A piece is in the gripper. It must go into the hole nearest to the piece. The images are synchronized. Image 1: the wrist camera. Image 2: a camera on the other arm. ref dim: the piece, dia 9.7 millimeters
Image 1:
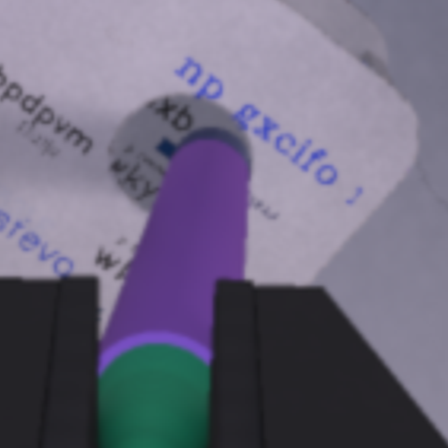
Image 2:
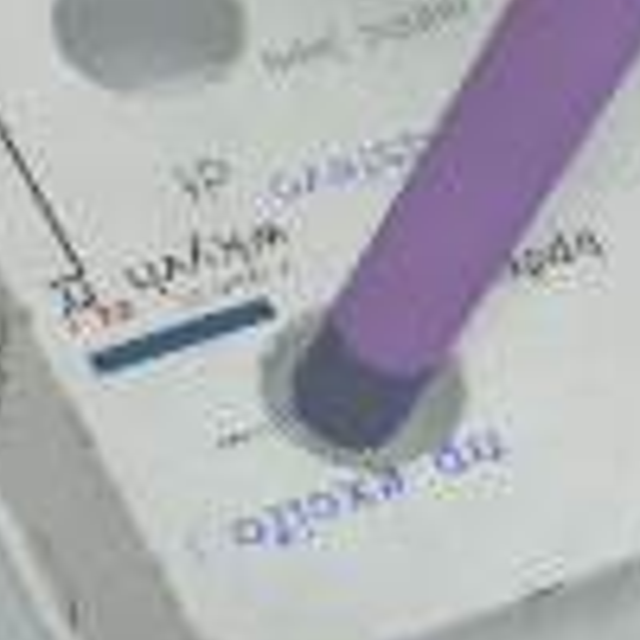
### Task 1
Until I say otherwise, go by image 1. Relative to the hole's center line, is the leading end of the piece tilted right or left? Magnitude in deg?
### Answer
3 degrees right
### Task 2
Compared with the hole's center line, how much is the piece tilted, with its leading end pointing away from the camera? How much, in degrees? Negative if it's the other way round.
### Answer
12
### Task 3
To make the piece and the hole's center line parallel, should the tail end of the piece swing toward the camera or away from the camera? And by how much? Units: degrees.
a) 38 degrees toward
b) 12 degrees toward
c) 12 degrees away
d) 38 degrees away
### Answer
c
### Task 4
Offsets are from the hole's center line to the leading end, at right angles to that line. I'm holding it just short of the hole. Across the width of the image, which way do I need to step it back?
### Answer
To the left.
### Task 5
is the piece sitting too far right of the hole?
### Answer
yes
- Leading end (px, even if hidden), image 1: (211, 165)
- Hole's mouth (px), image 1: (181, 161)
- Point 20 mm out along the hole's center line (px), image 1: (181, 223)
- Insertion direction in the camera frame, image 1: [0.01, -0.31, 0.95]
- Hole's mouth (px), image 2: (362, 380)
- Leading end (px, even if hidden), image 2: (343, 404)
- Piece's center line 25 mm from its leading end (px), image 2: (449, 232)
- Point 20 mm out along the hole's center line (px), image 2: (394, 228)
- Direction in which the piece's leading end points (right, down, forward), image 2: [-0.30, 0.51, 0.81]
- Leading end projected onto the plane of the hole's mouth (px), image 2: (342, 411)
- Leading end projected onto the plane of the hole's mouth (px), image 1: (210, 162)
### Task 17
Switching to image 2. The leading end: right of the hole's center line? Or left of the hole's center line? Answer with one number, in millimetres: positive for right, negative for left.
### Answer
-1.1
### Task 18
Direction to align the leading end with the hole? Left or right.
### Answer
Right
